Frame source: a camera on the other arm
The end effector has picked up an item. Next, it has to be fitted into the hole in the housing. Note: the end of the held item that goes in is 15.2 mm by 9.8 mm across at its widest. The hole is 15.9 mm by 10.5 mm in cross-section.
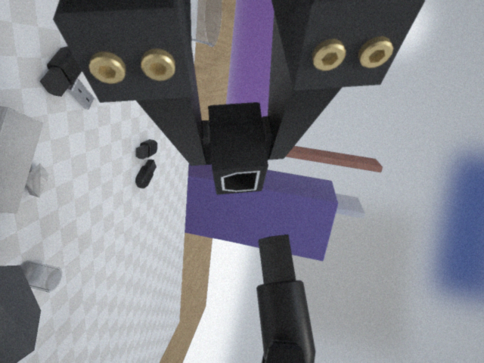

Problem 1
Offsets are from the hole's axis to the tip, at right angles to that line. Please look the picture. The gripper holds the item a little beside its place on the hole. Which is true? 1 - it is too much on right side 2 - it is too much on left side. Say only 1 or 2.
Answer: 1
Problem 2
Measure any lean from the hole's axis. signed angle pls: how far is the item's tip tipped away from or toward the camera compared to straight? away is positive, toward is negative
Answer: +4°
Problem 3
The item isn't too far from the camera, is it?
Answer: Yes, it is.
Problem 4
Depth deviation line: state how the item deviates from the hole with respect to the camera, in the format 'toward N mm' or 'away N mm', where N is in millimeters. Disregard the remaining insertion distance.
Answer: away 10.3 mm
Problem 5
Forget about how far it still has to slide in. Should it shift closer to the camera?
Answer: Yes
